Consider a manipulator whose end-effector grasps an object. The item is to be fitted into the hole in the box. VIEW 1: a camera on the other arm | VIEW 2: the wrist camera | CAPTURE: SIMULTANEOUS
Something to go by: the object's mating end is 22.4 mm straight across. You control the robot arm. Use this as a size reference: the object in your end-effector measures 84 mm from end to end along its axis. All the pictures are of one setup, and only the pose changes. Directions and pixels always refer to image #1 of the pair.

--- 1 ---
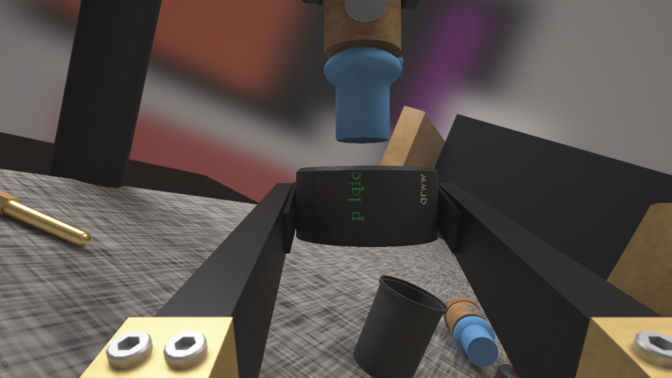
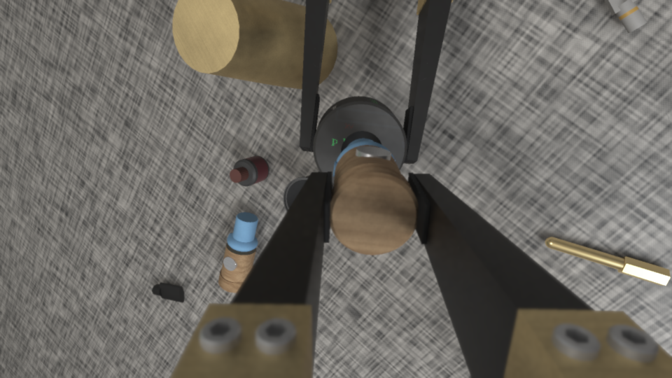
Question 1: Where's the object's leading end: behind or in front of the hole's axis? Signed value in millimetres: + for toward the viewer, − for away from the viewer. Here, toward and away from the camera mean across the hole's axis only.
0.0
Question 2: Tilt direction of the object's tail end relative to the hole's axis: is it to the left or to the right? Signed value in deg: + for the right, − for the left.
0
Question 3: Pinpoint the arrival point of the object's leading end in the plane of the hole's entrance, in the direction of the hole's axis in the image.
(362, 169)

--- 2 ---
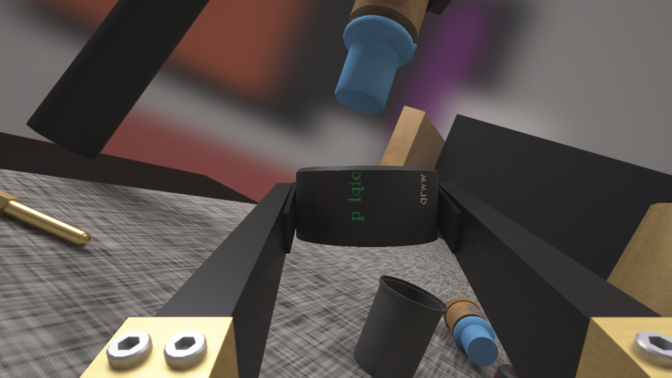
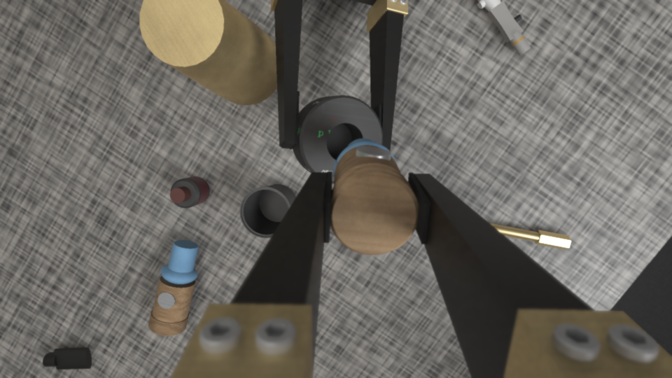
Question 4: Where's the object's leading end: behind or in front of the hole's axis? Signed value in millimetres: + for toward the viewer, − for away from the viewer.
-5.5
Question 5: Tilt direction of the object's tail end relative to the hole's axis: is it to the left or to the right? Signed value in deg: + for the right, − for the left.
17
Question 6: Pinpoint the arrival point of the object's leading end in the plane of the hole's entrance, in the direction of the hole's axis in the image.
(358, 169)

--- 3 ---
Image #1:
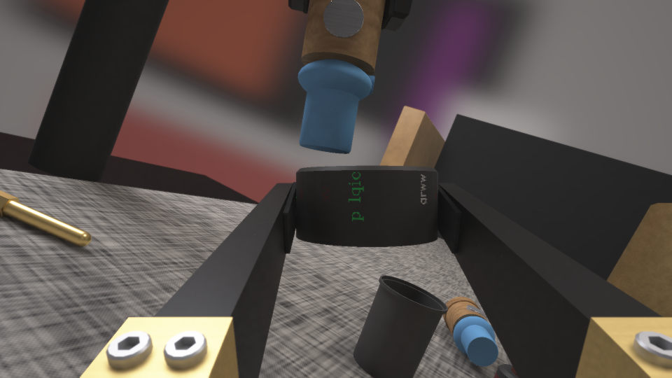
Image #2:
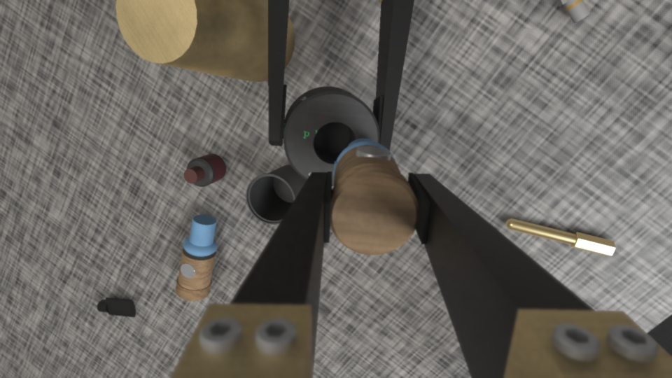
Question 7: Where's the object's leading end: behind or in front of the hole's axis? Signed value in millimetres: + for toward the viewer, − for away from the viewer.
-4.1
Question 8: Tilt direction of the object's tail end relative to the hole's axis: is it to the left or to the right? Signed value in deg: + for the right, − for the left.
9
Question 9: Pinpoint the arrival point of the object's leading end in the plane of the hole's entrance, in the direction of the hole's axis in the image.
(324, 169)

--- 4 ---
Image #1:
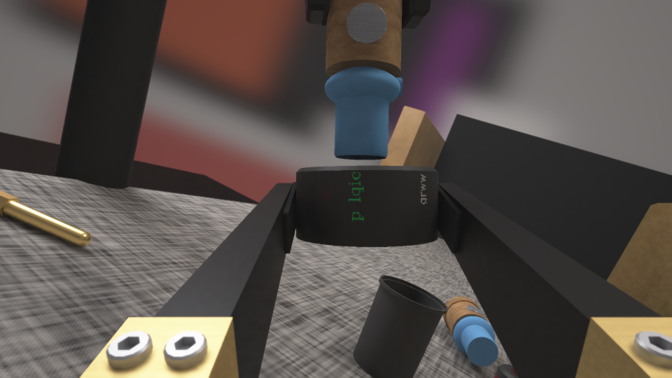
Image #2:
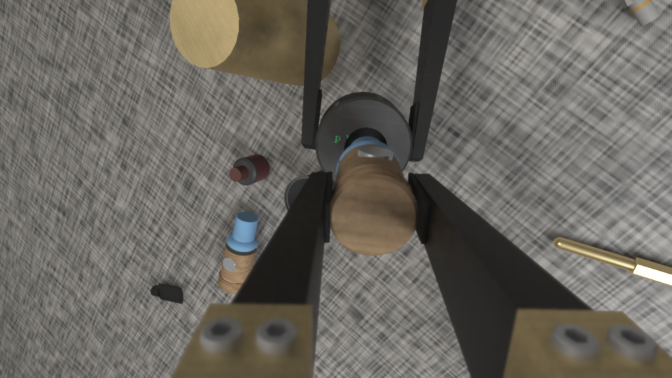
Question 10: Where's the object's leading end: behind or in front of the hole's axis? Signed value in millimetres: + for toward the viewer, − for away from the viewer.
-2.1
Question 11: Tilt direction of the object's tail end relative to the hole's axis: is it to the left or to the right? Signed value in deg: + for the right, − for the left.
1
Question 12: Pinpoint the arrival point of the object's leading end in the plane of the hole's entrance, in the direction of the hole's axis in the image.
(360, 169)

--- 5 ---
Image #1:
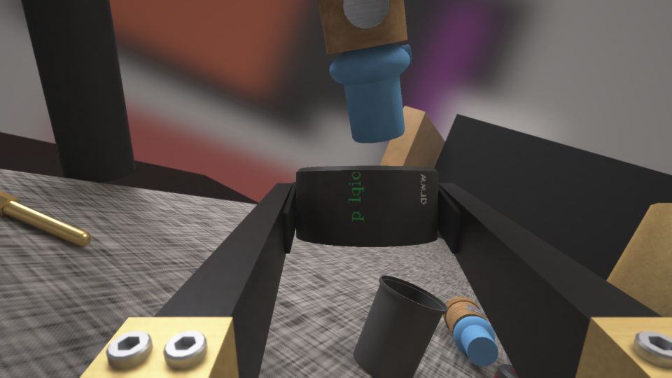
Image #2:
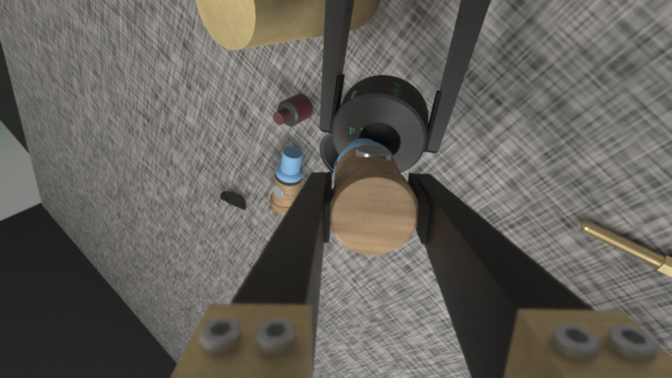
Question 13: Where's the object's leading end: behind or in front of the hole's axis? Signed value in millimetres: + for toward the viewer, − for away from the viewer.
-4.0
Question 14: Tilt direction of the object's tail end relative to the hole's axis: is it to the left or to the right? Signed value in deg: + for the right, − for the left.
-8
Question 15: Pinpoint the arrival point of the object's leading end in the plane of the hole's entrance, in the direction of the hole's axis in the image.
(378, 169)
